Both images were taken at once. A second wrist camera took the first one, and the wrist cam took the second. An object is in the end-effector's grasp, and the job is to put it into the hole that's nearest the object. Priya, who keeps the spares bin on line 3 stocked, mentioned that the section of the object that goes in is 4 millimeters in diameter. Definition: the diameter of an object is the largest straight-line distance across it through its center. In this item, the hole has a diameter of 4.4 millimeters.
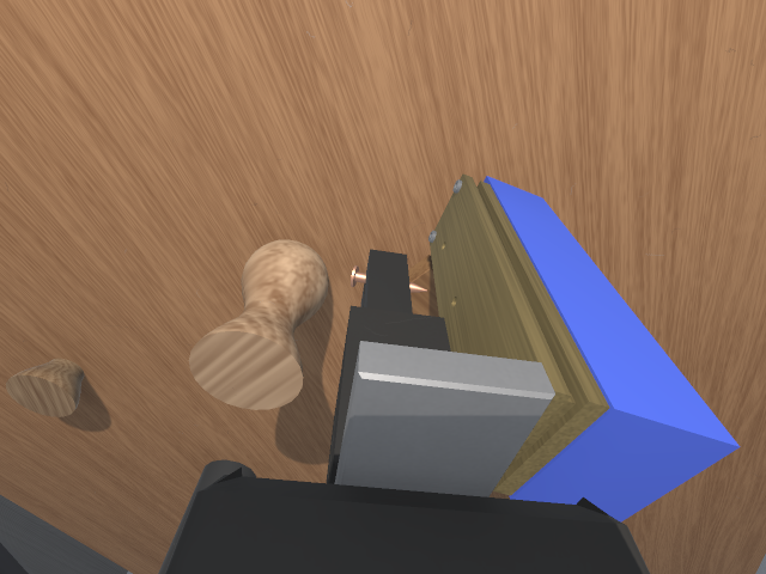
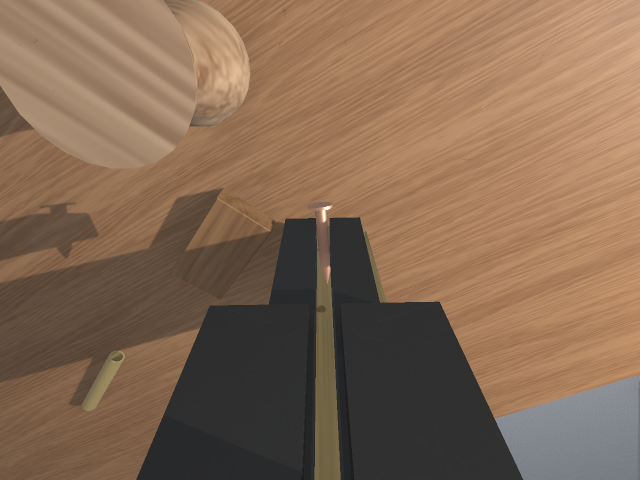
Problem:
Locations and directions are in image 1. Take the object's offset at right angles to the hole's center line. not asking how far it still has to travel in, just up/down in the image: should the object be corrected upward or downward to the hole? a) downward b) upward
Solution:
a
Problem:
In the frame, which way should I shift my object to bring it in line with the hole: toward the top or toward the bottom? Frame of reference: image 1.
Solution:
bottom
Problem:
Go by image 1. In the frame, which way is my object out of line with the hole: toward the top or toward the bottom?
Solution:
top
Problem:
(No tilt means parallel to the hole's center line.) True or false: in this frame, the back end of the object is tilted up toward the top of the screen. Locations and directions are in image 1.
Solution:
False
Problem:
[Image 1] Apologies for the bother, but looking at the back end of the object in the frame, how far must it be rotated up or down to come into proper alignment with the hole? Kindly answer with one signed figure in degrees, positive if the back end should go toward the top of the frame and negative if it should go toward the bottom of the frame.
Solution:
+7°
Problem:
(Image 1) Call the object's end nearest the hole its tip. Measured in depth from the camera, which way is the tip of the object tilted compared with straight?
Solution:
Toward the camera
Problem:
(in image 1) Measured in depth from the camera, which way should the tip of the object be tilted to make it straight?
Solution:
Away from the camera
